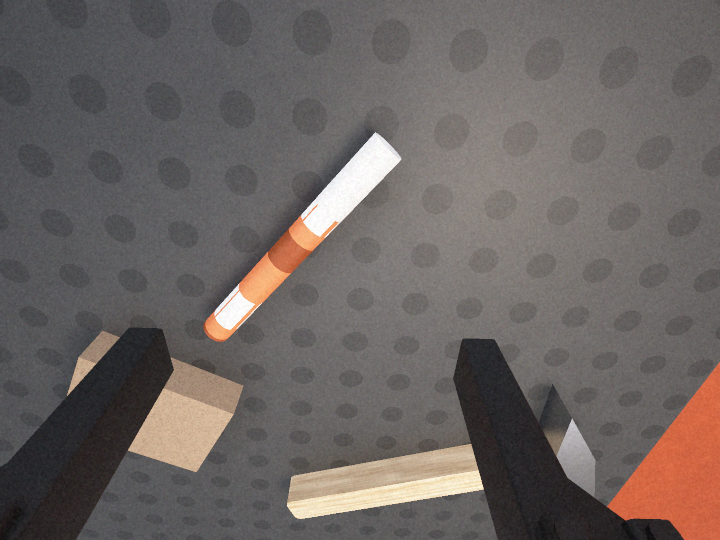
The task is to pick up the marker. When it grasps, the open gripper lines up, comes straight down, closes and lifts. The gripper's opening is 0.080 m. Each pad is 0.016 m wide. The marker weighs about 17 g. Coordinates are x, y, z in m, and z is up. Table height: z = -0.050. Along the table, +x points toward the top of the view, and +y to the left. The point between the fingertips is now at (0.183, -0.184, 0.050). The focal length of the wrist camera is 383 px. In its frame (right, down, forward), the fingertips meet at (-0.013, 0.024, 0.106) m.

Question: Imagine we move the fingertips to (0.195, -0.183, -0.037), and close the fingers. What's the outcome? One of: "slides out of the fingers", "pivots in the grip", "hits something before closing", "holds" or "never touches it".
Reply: slides out of the fingers

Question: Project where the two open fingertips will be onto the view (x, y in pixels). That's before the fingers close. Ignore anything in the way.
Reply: (242, 199) and (417, 205)
